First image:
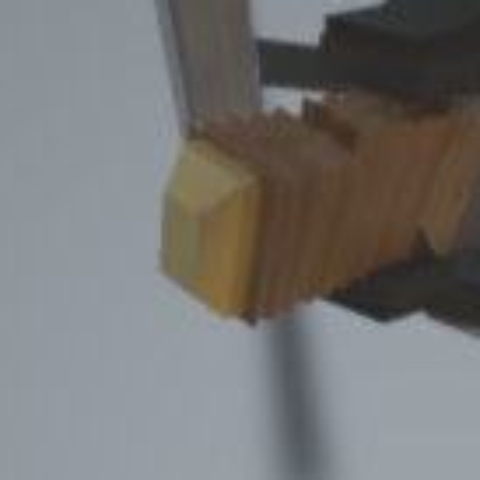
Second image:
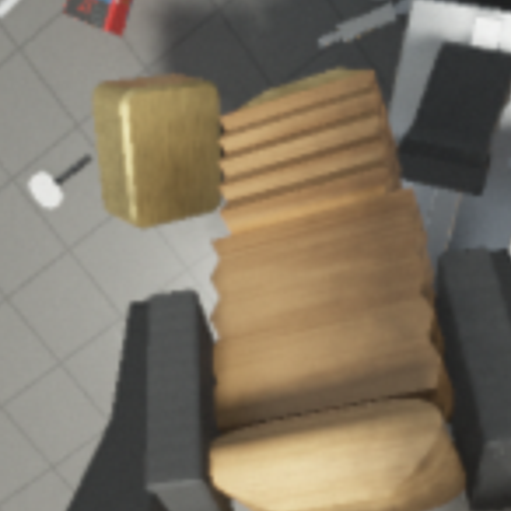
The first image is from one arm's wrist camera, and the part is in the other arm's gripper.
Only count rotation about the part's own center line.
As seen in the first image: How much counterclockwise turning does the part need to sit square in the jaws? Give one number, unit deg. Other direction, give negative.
13

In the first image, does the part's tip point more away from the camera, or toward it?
toward
